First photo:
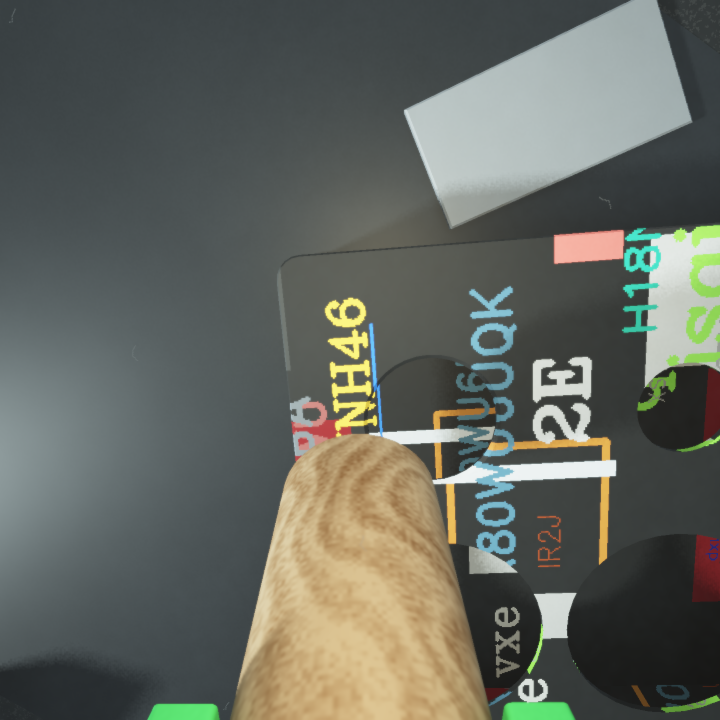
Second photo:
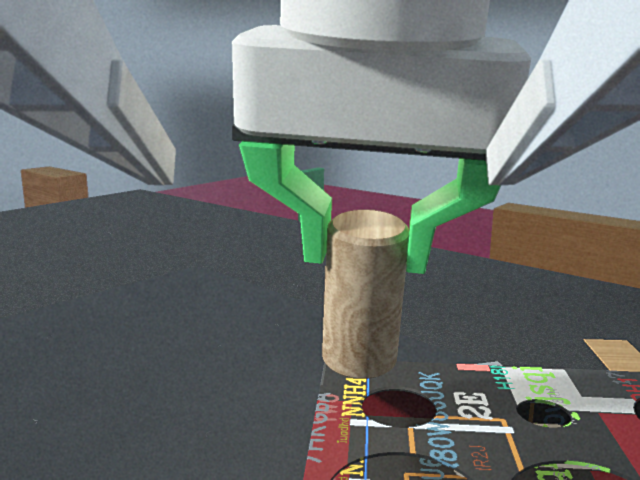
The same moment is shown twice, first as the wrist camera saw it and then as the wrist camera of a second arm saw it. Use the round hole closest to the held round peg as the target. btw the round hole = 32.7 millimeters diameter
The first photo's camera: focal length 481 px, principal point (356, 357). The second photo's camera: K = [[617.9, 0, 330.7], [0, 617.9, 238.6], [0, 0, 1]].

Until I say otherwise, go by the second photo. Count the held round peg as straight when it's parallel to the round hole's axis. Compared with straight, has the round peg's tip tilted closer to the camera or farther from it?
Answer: Farther from the camera.

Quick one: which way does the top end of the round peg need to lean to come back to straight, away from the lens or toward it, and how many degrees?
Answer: Away from the lens, 10°

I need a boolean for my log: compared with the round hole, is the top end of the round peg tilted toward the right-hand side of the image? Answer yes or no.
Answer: yes

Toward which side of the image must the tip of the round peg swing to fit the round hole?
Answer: Right

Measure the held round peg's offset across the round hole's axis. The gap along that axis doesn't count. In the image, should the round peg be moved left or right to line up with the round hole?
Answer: Right

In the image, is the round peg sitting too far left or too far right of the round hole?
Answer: Left

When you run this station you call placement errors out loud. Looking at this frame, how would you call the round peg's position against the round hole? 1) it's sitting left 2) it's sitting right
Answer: 1

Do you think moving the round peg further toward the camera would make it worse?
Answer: Yes

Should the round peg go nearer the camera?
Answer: No

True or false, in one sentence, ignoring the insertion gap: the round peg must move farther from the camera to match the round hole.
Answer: True, it must move farther from the camera.
